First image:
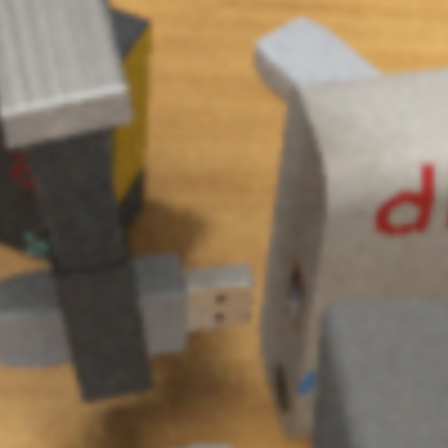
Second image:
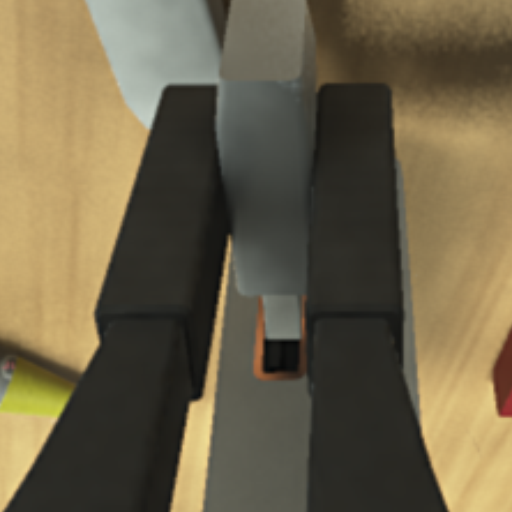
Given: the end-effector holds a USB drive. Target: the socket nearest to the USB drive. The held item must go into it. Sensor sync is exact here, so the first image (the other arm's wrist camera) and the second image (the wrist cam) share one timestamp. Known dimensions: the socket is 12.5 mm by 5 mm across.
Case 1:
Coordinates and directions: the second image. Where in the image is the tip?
(286, 300)
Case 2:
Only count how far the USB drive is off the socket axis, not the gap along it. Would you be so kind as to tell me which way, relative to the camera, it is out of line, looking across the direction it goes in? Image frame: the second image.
Toward the camera
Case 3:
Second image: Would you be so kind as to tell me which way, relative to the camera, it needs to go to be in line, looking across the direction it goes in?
Away from the camera
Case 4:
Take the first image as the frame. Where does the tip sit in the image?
(249, 293)
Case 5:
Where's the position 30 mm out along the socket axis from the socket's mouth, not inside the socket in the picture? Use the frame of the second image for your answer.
(268, 182)
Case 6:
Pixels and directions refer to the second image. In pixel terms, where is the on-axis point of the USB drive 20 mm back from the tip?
(278, 198)
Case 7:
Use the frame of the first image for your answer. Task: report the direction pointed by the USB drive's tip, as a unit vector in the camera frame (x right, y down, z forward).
[0.99, -0.12, 0.10]
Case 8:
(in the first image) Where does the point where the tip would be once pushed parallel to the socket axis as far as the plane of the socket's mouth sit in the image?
(295, 287)
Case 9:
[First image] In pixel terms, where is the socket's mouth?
(296, 295)
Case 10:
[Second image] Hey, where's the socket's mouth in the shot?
(282, 332)
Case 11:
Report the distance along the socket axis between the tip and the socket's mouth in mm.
8.1 mm
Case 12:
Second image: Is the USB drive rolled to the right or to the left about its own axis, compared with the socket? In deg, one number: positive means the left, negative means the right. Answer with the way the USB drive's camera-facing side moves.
+1
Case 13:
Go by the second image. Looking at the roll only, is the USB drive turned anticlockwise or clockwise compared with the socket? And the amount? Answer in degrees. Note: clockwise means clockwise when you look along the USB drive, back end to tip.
1° clockwise
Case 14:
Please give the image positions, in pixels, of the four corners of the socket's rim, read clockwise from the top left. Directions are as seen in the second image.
(266, 295), (301, 294), (298, 372), (261, 373)
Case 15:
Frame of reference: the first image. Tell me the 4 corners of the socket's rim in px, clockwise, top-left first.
(296, 261), (303, 283), (296, 328), (289, 306)
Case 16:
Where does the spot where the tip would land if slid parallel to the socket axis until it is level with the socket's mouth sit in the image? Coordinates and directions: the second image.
(289, 336)
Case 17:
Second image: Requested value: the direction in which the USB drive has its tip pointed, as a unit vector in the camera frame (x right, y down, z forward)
[0.01, 0.78, 0.63]
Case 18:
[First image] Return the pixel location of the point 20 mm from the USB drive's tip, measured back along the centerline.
(136, 307)
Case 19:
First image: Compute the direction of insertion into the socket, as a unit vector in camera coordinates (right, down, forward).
[0.99, -0.12, 0.10]
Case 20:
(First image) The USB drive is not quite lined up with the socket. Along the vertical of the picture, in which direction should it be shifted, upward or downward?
Downward
